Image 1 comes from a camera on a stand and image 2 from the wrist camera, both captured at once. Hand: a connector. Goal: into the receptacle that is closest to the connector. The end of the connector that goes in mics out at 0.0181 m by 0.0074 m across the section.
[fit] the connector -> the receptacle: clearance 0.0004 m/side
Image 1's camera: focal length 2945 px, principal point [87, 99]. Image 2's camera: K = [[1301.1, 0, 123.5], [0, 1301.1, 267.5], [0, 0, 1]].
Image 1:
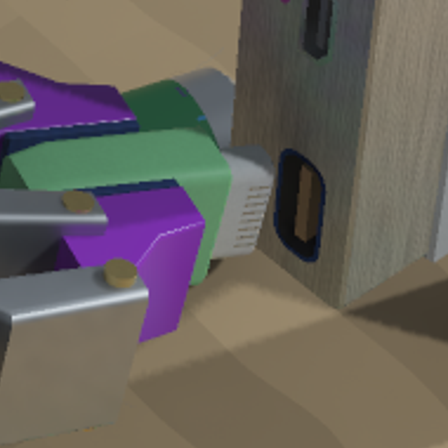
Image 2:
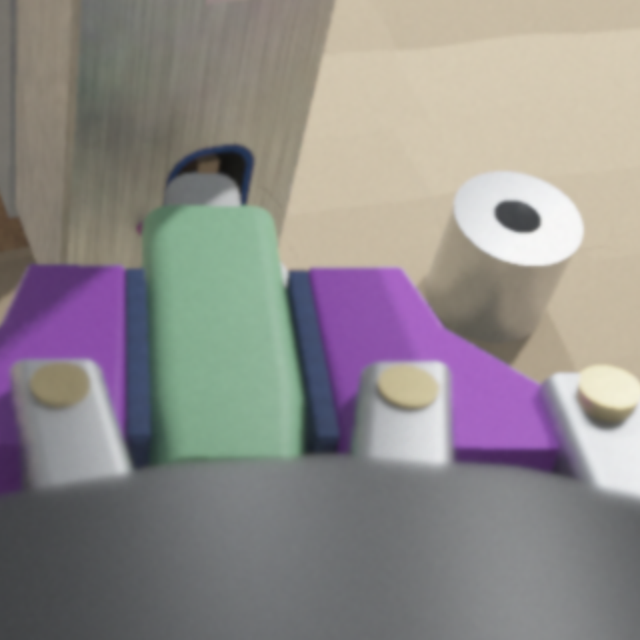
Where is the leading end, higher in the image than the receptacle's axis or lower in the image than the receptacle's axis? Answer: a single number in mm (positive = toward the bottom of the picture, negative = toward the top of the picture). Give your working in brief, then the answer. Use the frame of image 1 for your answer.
Leading end at [254, 199], receptacle at [299, 206]
Gap along the axis ≈ 6.5 mm
Pushed straight in, it lands at [285, 180]
Its miss has a component of 29.1 px toward the top of the picture
Scale that way ≈ 6.64 px/mm
Offset = 29.1 / 6.64 = 4.4 mm
Answer: -4.4

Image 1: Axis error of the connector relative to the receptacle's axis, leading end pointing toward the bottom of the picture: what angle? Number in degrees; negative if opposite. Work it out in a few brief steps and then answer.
Leading end at [254, 199]
10 mm back along its center line: [195, 206]
If it were straight, that would be at [205, 229]
The difference has a component of 25.2 px toward the top of the picture
At about 6.75 px/mm, that's 25.2 / 6.75 = 3.7 mm
Its back end leans asin(3.7 / 10) = 22° that way, so its leading end points toward the bottom of the picture
Answer: 22
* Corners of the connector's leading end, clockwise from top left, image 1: [257, 136], [278, 167], [251, 262], [230, 231]
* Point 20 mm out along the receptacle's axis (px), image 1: [201, 266]
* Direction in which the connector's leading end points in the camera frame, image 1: [0.90, -0.08, 0.42]
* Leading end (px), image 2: [198, 245]
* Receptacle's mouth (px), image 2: [203, 215]
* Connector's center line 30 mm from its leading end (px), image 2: [216, 451]
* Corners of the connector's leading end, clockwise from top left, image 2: [165, 171], [240, 172], [228, 313], [159, 313]
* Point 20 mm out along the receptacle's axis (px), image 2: [274, 355]
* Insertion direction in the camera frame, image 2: [-0.31, -0.73, 0.61]
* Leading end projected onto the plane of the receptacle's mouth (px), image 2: [177, 202]

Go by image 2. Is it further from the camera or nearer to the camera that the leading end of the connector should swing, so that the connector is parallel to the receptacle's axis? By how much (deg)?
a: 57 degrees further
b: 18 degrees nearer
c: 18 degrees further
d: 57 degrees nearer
b
